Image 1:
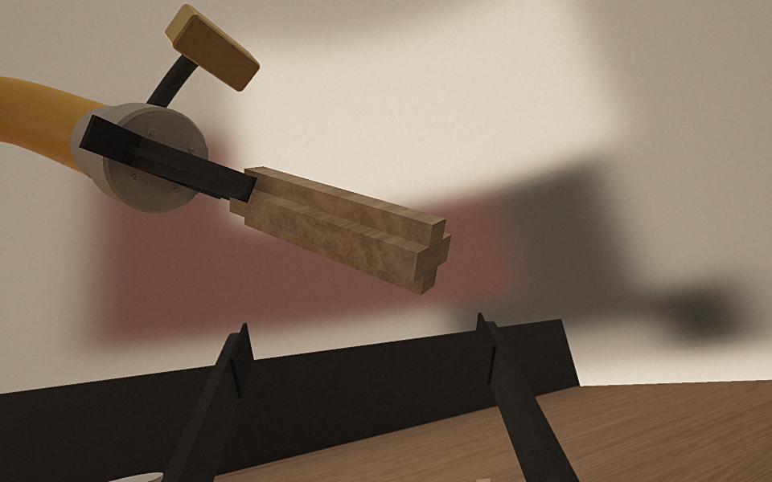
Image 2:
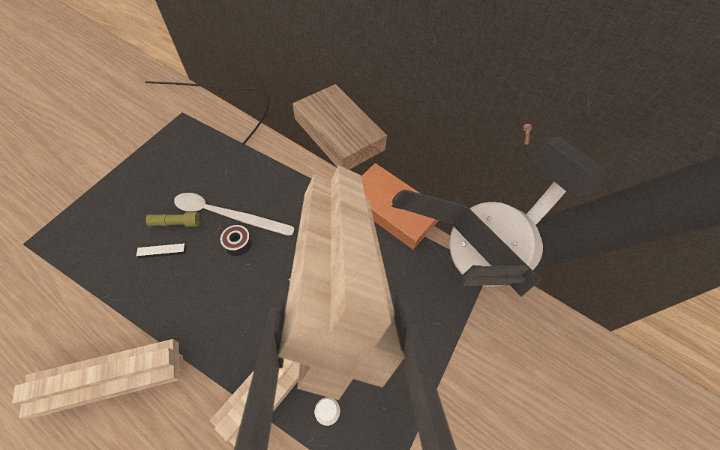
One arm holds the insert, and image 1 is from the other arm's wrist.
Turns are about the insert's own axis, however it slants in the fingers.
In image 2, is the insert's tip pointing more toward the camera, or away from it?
Away
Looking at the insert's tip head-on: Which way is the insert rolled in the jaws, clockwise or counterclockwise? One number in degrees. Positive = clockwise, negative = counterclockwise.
-27
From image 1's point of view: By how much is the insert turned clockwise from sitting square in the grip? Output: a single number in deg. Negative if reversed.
-27
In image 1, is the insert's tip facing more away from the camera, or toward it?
Toward
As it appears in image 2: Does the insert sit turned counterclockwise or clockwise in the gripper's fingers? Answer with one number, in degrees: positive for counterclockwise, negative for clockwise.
-27
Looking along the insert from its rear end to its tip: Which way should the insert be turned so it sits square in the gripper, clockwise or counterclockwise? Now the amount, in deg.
Counterclockwise, 27°
